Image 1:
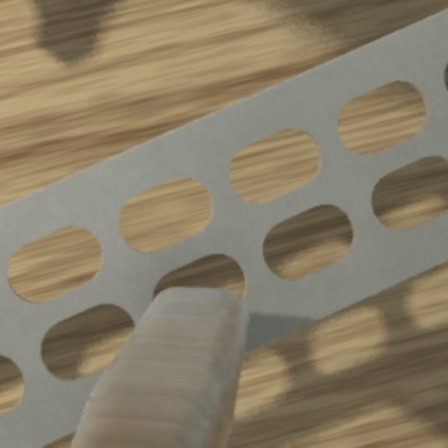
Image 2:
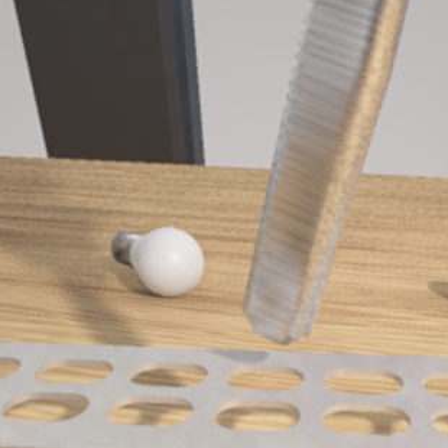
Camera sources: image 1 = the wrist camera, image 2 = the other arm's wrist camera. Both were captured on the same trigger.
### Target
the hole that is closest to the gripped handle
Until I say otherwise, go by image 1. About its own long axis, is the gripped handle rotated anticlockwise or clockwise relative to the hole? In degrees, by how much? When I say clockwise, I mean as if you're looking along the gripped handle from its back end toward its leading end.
clockwise, 23°
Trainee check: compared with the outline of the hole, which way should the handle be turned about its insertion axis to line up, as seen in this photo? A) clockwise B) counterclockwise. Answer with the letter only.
B
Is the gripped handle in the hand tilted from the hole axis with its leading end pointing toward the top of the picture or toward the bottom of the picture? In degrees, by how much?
0°
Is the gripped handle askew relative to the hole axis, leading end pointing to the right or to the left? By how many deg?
right, 15°
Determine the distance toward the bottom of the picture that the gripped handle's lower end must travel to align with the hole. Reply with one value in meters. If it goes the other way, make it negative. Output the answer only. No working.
-0.0011
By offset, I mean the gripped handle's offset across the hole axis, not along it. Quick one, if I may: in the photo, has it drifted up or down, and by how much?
Down, 1.1 mm
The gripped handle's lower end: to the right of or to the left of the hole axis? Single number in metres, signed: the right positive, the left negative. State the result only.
-0.0018
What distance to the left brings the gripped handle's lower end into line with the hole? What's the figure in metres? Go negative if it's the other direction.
-0.0018
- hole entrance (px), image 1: [200, 292]
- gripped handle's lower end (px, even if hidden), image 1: [201, 310]
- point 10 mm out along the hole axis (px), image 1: [210, 302]
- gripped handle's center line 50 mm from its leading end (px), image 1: [164, 401]
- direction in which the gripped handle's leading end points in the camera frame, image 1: [0.23, 0.05, 0.97]
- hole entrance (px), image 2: [265, 377]
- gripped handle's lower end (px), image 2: [273, 333]
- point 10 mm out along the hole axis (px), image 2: [263, 338]
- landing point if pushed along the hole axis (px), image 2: [274, 377]
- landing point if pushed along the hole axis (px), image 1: [190, 298]
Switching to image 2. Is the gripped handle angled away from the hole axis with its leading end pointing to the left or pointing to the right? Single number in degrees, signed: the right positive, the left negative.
-13
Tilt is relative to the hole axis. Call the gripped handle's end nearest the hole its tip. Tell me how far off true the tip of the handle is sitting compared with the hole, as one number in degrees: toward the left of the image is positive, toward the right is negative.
13°
